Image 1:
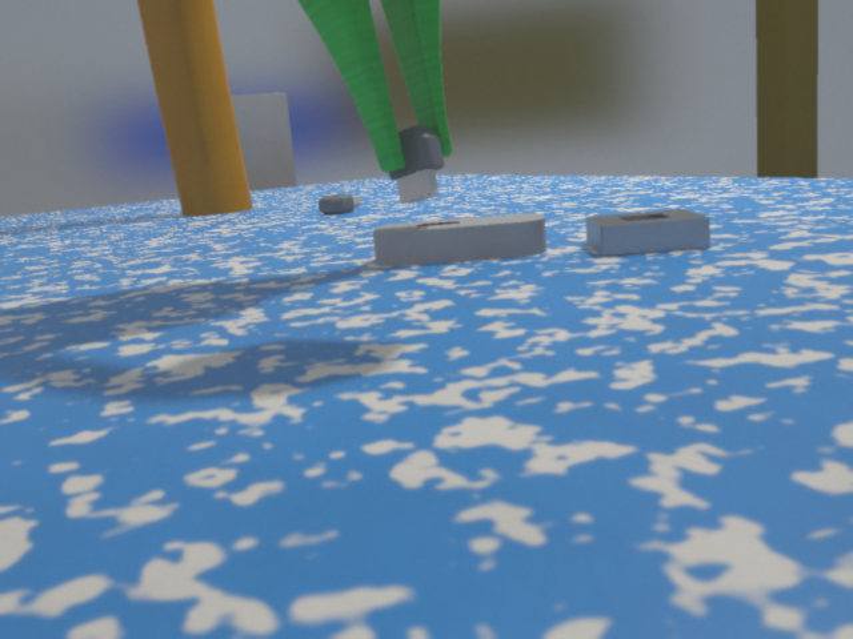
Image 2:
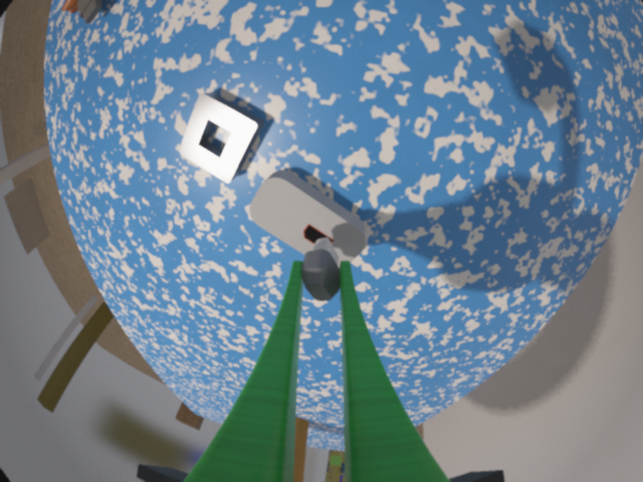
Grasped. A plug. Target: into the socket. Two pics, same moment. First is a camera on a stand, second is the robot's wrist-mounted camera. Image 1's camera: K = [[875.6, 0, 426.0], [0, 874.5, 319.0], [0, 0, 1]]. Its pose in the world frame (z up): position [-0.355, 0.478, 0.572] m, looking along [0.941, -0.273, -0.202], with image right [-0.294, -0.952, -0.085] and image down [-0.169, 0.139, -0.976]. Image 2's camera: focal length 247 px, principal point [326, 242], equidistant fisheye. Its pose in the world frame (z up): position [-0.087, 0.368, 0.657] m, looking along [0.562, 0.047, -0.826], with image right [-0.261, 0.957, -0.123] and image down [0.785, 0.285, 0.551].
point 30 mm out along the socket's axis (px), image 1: [432, 150]
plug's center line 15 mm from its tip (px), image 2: [322, 270]

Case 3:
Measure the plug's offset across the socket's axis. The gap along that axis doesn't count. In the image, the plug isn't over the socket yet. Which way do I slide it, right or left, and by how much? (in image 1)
Right, 5 mm
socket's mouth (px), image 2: [317, 237]
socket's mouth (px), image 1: [438, 223]
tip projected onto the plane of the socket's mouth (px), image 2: [328, 237]

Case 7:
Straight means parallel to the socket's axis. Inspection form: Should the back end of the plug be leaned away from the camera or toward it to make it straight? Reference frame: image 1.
The back end should be leaned 12° toward the camera.

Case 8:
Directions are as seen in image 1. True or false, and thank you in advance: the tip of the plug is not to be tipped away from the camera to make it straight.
False

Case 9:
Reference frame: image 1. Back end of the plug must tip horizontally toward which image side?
Right
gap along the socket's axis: 11 mm
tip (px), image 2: [326, 248]
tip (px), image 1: [422, 198]
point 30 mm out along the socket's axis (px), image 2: [307, 270]

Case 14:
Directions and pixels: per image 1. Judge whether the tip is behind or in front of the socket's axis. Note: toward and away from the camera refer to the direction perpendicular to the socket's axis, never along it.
in front
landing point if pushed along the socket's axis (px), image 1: [425, 226]

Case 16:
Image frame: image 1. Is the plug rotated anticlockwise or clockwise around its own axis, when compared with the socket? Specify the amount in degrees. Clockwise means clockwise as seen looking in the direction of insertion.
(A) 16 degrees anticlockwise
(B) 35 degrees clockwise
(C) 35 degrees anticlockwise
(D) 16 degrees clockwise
B
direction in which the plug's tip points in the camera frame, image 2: [0.13, -0.73, 0.67]
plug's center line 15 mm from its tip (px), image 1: [415, 162]

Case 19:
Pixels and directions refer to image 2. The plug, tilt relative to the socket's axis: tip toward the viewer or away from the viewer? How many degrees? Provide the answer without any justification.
13 degrees toward

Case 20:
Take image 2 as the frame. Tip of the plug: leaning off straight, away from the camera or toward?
Toward
